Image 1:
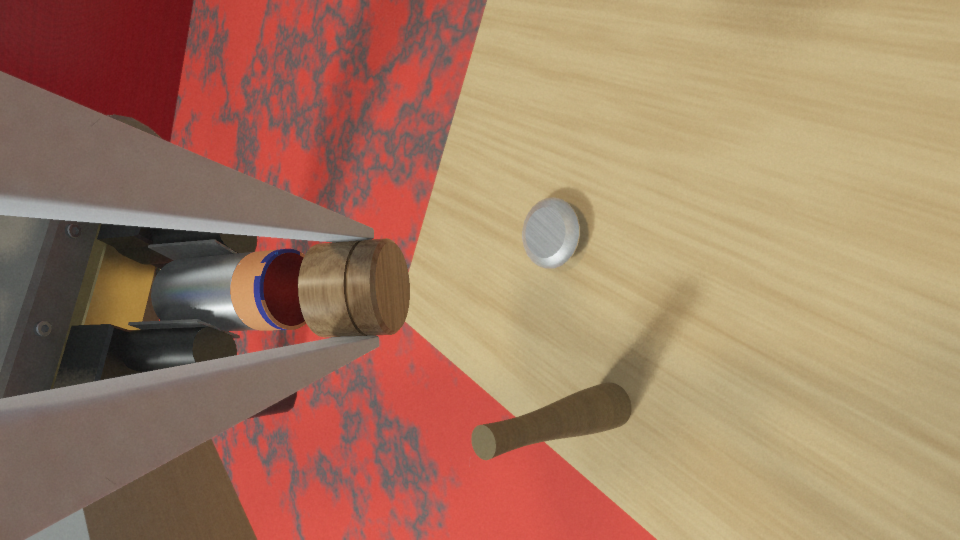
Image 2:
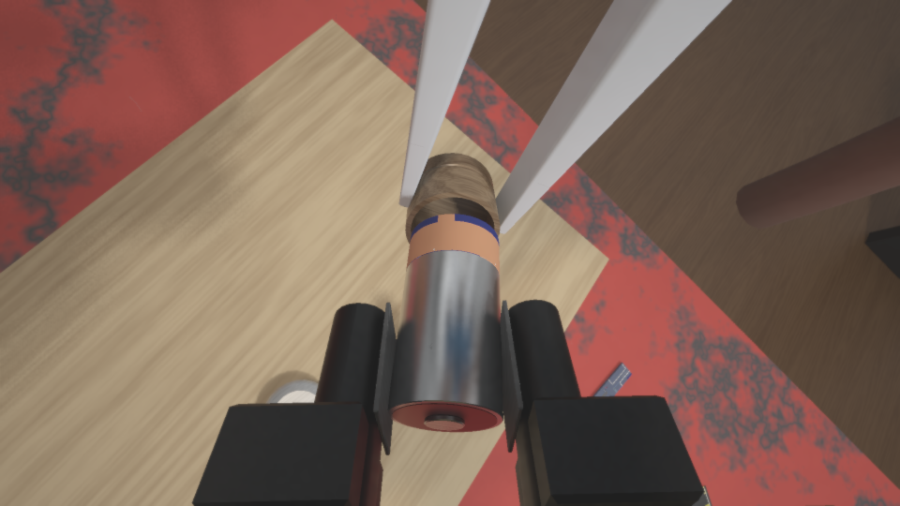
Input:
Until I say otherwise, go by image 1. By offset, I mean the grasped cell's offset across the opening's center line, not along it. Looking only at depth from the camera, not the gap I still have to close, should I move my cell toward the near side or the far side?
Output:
Toward the far side.

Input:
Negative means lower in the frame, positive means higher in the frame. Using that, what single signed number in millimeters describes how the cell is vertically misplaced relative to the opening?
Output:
+1 mm

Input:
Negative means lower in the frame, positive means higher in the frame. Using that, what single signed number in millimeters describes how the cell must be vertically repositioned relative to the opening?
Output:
-1 mm

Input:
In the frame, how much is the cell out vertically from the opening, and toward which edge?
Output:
1 mm, toward the top edge

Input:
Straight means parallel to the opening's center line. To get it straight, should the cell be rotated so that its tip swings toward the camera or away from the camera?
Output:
Away from the camera
